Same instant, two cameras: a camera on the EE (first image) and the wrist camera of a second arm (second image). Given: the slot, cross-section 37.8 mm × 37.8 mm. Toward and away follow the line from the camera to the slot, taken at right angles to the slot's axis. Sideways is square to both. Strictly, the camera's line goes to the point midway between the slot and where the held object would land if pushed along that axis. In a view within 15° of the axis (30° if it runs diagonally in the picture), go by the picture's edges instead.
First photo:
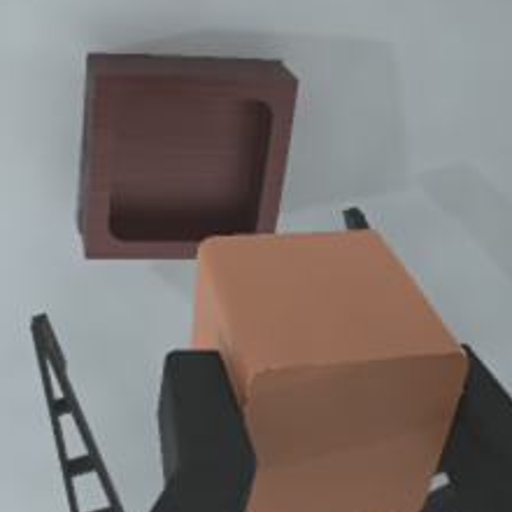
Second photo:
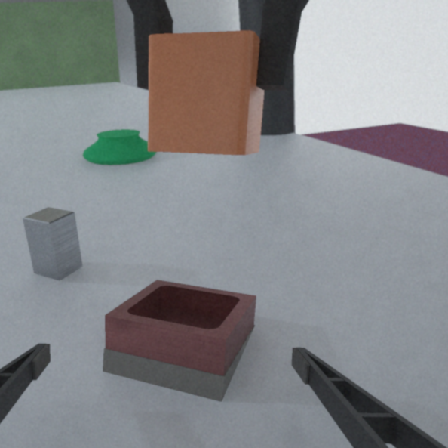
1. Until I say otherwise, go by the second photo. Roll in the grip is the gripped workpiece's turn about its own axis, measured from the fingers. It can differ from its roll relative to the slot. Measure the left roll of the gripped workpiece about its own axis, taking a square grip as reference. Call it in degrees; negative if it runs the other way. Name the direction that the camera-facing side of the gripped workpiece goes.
-3

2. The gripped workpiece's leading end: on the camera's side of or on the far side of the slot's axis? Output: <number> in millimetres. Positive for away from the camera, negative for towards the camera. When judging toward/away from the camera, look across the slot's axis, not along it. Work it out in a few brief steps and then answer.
The second photo: leading end at (206, 151), slot at (185, 304)
The first photo: leading end at (283, 316), slot at (189, 172)
Let g be the gap along the axis, d the offset away from the second photo's camera, and s the offset to the right in the second photo
s ≈ 5.3 mm
In the second photo it looks 56.0 mm out along the axis: 0.93 g + 0.37 d - 0.01 s = 56.0
In the first photo it looks 30.4 mm out along the axis: 0.46 g - 0.88 d + 0.14 s = 30.4
Solving: g = 61.0 mm, d = -1.8 mm
Answer: -1.8

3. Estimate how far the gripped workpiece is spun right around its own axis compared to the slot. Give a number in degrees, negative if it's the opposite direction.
3

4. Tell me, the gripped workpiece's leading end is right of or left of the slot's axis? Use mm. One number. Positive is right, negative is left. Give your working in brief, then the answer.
Leading end at (206, 151), slot at (185, 304)
Gap along the axis ≈ 61.0 mm
Pushed straight in, it lands at (198, 306)
Its miss has a component of 13.0 px right
Scale that way ≈ 2.45 px/mm
Offset = 13.0 / 2.45 = 5.3 mm
Answer: 5.3
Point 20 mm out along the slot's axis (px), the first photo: (207, 210)
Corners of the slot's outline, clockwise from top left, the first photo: (116, 95), (275, 100), (254, 242), (106, 241)
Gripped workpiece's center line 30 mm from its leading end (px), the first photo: (334, 426)
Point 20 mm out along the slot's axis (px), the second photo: (187, 257)
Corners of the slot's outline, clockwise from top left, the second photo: (123, 312), (162, 284), (242, 297), (216, 331)
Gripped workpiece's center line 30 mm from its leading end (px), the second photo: (210, 61)
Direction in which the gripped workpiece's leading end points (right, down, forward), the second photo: [-0.03, 0.95, 0.30]
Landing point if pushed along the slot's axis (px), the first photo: (212, 172)
